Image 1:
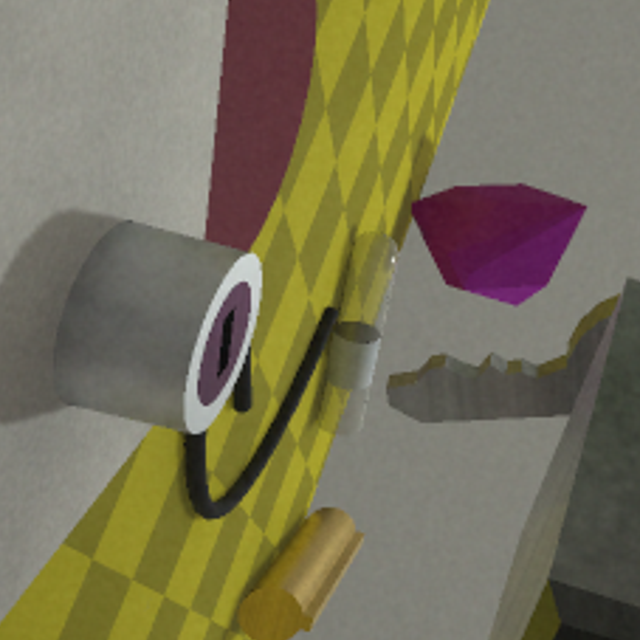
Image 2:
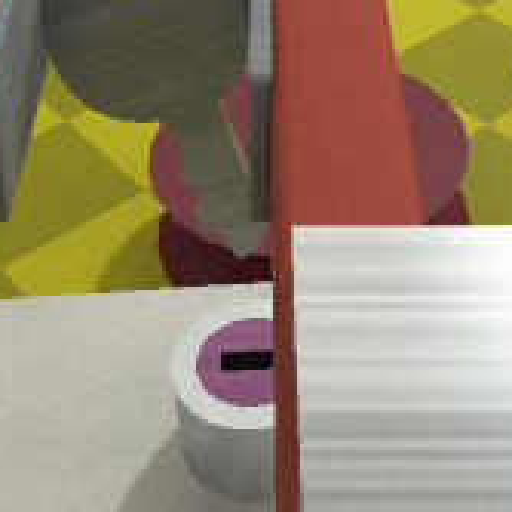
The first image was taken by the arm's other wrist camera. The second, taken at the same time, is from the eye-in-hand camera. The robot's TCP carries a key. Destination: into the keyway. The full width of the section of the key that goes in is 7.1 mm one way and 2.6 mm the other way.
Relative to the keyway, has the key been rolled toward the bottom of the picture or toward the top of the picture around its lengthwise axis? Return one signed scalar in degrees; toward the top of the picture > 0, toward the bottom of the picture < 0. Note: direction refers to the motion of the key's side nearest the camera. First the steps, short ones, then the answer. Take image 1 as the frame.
Across its tip, its midline runs from [387, 381] to [390, 398]
Matched to the keyway, that would run from [387, 381] to [390, 398]
So it's rolled about 0°
Answer: 0

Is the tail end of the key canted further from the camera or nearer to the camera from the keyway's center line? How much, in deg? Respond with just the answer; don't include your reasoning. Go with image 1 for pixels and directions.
Nearer, 4 degrees

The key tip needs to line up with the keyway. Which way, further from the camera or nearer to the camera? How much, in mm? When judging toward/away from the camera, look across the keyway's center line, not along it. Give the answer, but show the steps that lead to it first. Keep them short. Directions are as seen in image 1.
Image 1: tip at [389, 390], keyway at [225, 343]
Image 2: tip at [247, 248], keyway at [253, 360]
Let g be the gap along the axis, d the offset away from image 1's camera, and s the offset downward in image 1
s ≈ 0.6 mm
In image 1 it looks 16.1 mm out along the axis: 0.97 g + 0.25 d = 16.1
In image 2 it looks 0.7 mm across the axis (right is positive): 0.67 d + 0.74 s = 0.7
Solving: g = 16.5 mm, d = 0.4 mm
Answer: Nearer, 0.4 mm

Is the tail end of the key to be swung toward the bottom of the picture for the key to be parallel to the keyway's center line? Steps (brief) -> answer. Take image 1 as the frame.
Tip at [389, 390]
10 mm back along its center line: [487, 385]
If it were straight, that would be at [484, 414]
The difference has a component of 28.3 px toward the top of the picture
At about 9.54 px/mm, that's 28.3 / 9.54 = 3.0 mm
Its tail end leans asin(3.0 / 10) = 17° that way, so its tip points toward the bottom of the picture
Answer: Yes

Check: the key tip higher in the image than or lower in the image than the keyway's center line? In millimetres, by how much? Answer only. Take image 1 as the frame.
Lower, 0.6 mm
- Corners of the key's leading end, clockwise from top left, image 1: [389, 374], [392, 391], [388, 405], [386, 388]
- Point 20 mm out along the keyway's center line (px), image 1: [423, 393]
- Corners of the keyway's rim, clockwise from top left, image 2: [221, 352], [285, 348], [285, 368], [220, 372]
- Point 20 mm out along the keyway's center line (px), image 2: [238, 223]
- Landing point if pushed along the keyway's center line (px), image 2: [259, 360]
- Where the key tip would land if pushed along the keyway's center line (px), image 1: [224, 348]

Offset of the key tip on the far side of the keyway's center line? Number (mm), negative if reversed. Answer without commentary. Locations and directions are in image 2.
-0.1
